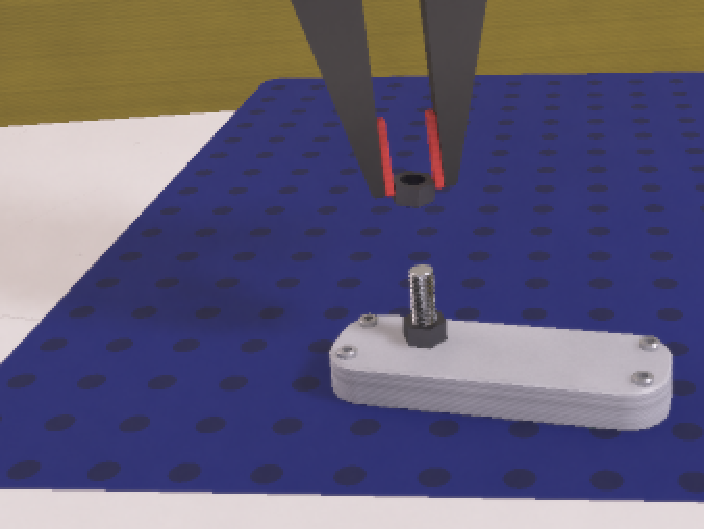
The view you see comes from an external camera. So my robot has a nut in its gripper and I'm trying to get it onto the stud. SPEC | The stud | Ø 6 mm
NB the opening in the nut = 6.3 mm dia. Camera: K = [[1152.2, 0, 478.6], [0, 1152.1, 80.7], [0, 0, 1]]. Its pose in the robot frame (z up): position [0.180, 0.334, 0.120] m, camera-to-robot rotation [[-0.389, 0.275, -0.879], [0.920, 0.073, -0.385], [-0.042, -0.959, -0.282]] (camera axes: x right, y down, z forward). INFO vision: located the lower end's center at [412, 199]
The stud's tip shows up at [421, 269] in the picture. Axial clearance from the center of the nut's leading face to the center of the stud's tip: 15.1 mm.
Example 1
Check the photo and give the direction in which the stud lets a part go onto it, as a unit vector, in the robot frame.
[0.00, 0.00, -1.00]
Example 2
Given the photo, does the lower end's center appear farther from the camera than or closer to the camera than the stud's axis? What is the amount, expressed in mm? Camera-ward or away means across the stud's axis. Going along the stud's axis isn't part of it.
7.9 mm farther
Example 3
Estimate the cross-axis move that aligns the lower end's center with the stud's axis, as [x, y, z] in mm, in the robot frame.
[6.5, 4.6, 0.0]
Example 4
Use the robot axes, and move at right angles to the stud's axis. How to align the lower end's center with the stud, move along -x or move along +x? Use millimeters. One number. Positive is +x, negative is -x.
6.5
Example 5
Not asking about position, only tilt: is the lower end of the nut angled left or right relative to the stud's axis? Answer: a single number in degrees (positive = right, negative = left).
-4
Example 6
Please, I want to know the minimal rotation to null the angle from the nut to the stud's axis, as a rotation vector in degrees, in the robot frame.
[6, -1, 0]
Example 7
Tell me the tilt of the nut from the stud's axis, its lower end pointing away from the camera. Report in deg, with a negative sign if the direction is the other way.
3
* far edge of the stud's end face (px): [420, 264]
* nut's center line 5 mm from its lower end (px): [412, 180]
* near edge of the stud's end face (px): [421, 275]
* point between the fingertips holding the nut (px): [414, 189]
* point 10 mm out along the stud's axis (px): [418, 231]
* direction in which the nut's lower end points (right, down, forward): [-0.04, 0.94, 0.33]
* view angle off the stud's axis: 65°
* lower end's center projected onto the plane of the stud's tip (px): [416, 256]
